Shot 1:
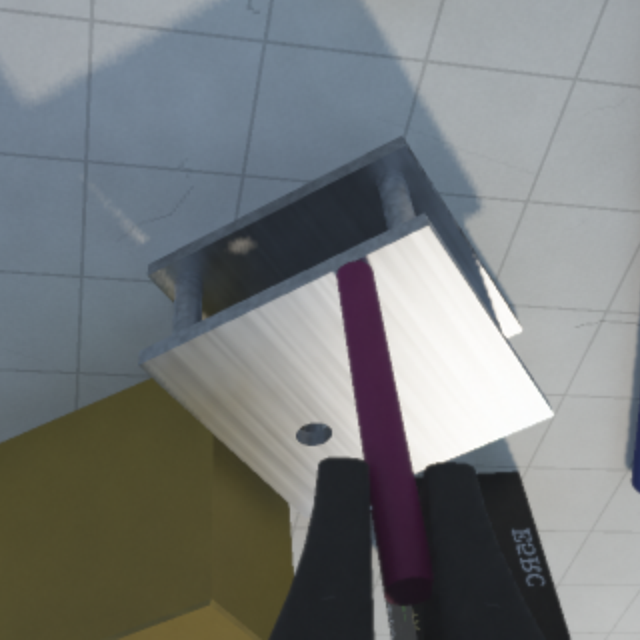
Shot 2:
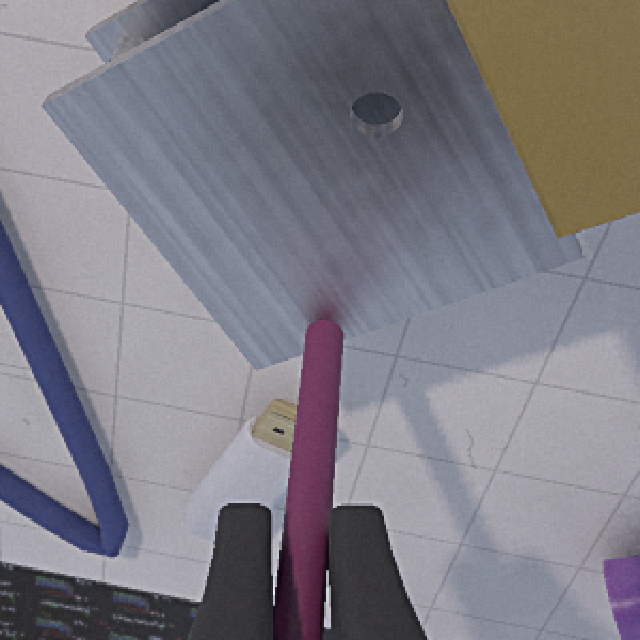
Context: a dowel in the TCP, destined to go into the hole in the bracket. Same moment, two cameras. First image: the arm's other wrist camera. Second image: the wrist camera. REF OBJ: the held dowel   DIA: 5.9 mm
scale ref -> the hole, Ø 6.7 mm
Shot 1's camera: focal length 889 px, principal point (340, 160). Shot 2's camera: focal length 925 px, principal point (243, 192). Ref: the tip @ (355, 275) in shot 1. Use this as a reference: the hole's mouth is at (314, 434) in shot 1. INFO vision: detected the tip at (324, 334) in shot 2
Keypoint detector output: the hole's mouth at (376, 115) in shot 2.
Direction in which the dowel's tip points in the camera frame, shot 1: [-0.11, -0.58, 0.81]
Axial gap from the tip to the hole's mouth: 0.1 mm
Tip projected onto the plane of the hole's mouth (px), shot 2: (324, 333)
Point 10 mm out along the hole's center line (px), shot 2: (374, 157)
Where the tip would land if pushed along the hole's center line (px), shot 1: (354, 274)

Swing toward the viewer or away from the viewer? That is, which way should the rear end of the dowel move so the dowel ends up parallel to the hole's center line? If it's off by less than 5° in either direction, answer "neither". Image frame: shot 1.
neither
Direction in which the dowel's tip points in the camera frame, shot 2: [0.14, -0.58, 0.81]
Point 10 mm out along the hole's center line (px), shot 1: (319, 482)

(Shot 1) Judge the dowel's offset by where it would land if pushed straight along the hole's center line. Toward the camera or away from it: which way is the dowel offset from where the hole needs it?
Toward

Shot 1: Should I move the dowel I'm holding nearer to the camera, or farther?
I should move it farther.
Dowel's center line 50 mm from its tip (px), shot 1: (409, 584)

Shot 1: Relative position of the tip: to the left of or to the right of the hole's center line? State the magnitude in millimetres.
Right, 10.3 mm

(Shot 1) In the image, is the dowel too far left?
No
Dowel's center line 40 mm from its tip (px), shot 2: (302, 571)

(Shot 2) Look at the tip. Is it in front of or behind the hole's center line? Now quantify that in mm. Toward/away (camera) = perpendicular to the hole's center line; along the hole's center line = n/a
Behind, 39.2 mm
